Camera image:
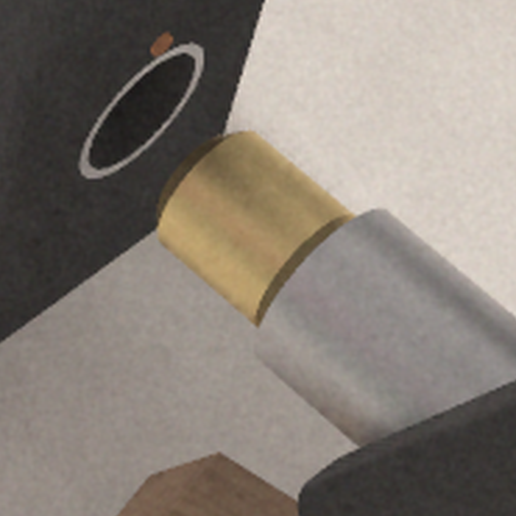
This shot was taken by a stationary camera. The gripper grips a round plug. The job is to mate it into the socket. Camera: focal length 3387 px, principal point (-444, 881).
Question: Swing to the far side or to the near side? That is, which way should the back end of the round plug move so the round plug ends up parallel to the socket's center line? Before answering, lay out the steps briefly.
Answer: If it were straight, the round plug would be seen about 71° from end-on
It's seen about 69° from end-on
Its back end leans 71 - 69 = 2° to the near side, so its tip points to the far side
Answer: far side

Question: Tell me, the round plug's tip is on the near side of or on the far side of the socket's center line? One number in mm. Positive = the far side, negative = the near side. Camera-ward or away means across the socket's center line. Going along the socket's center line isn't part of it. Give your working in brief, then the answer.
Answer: Tip at (193, 176), socket at (141, 111)
Gap along the axis ≈ 7.7 mm
Pushed straight in, it lands at (125, 113)
Its miss has a component of 10.1 px to the near side
Scale that way ≈ 4.4 px/mm
Offset = 10.1 / 4.4 = 2.3 mm
Answer: -2.3

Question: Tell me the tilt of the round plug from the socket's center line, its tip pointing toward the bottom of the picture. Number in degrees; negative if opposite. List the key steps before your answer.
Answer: Tip at (193, 176)
20 mm back along its center line: (380, 334)
If it were straight, that would be at (376, 343)
The difference has a component of 9.2 px toward the top of the picture
At about 13.61 px/mm, that's 9.2 / 13.61 = 0.7 mm
Its back end leans asin(0.7 / 20) = 2° that way, so its tip points toward the bottom of the picture
Answer: 2

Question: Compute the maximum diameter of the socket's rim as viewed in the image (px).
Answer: 150 px

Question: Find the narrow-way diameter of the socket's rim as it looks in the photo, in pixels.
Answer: 50 px

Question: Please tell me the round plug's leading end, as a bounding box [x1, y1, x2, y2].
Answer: [157, 135, 229, 216]

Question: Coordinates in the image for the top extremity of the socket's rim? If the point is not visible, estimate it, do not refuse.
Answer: (192, 55)

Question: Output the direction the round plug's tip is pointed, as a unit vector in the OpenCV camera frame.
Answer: [-0.64, -0.68, 0.36]

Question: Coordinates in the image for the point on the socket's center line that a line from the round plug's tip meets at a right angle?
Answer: (209, 173)
